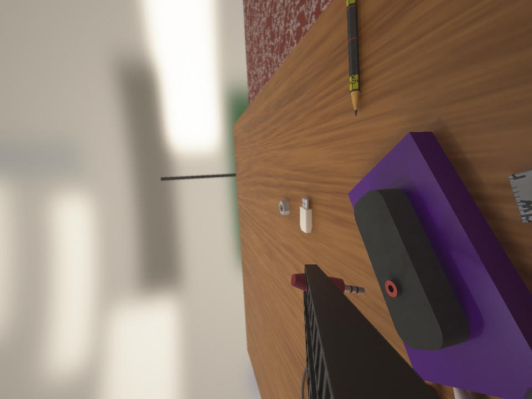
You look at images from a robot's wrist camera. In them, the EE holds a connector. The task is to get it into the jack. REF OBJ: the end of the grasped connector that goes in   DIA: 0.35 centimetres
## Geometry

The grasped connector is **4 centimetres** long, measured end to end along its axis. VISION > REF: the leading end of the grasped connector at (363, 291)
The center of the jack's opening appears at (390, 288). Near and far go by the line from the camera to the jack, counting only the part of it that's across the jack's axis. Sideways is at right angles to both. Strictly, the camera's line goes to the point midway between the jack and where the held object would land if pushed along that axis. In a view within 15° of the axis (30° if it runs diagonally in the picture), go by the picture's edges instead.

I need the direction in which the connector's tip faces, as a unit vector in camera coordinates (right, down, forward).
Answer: [0.95, 0.22, 0.23]
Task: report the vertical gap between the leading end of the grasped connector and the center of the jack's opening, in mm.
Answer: 15 mm
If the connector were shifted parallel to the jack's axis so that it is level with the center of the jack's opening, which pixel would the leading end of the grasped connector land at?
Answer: (387, 286)
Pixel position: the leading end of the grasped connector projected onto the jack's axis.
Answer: (366, 293)
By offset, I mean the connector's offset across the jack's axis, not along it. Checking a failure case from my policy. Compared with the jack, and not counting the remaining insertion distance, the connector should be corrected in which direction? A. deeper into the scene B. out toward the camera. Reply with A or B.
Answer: B
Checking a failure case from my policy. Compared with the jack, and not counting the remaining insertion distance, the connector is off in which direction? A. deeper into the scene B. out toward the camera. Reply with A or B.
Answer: A
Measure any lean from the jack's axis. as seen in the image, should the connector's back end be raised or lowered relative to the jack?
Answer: it should be lowered.
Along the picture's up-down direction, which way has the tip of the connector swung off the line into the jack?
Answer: Downward
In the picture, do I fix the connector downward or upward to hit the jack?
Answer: Fix it downward in the picture.
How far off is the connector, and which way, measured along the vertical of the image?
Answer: 2 mm toward the top
